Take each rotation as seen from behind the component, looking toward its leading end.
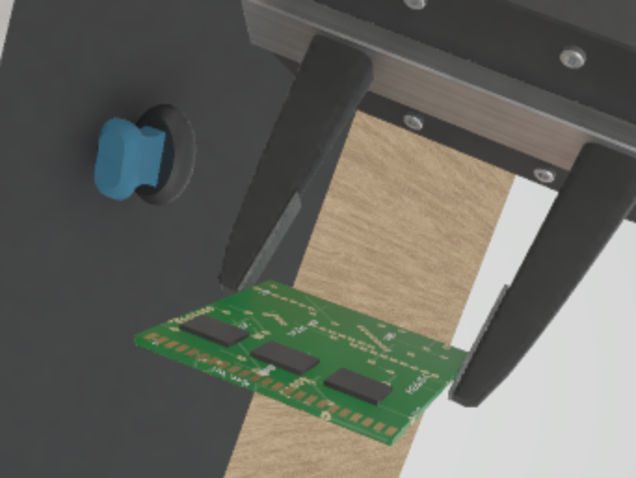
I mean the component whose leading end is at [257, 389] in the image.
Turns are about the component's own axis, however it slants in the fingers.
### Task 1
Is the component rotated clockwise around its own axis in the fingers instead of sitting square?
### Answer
Yes
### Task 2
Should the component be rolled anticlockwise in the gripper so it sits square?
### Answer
Yes
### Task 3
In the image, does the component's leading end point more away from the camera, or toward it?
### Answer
Toward
